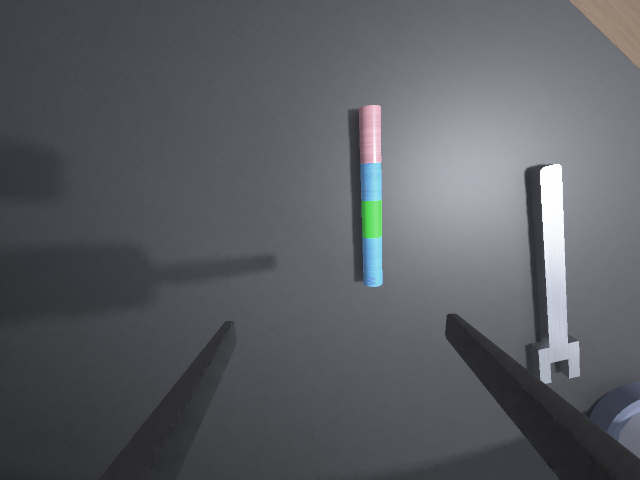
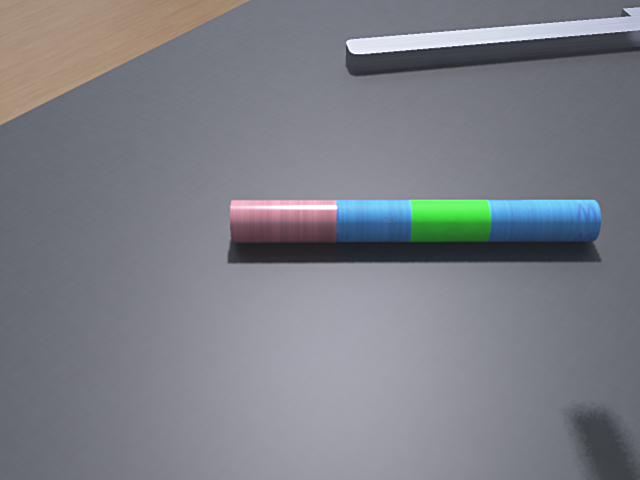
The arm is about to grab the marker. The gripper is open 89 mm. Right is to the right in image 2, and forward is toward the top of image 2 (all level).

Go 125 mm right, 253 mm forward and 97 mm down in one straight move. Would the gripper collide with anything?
No
